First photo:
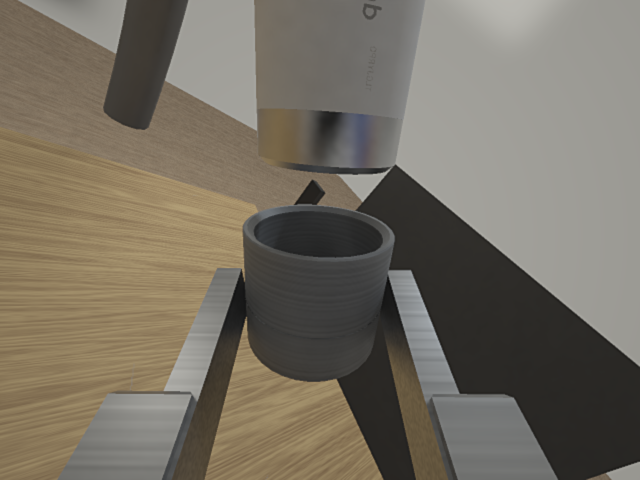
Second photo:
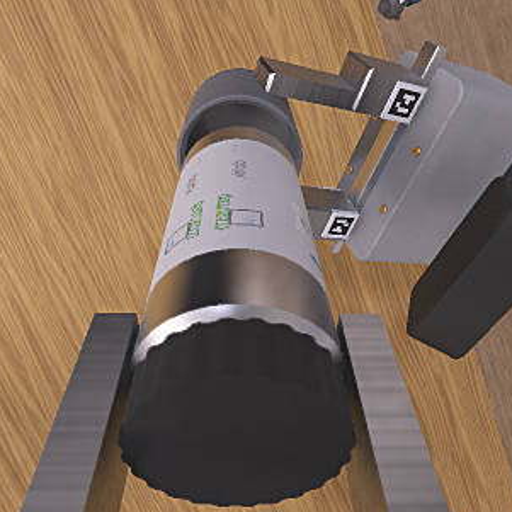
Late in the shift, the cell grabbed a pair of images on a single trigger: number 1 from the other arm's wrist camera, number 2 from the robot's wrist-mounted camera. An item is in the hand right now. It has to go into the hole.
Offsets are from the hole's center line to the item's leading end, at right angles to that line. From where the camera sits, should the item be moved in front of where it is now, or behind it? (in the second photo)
behind
